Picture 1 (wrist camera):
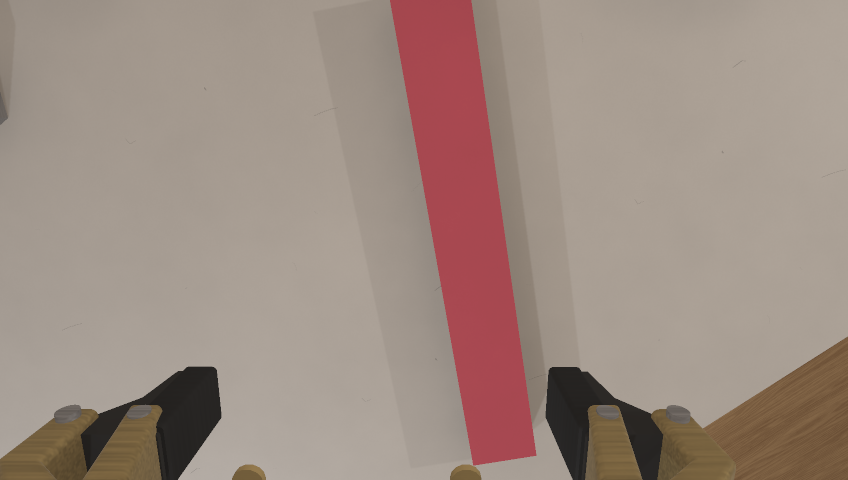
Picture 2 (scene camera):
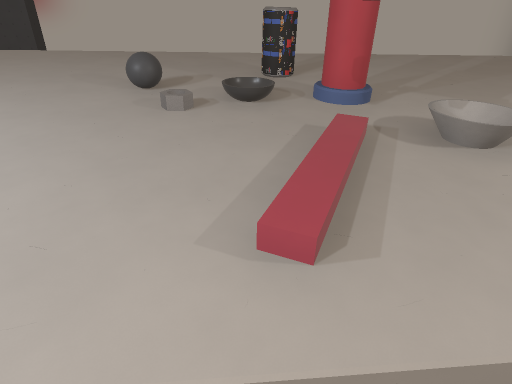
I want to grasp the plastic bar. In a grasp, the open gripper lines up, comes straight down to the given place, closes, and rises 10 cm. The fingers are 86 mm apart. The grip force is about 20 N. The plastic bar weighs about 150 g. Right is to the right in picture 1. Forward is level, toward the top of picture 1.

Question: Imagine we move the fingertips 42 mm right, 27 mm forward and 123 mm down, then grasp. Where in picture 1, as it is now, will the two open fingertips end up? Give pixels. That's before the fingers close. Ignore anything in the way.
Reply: [400, 213] and [569, 214]

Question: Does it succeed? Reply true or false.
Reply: true
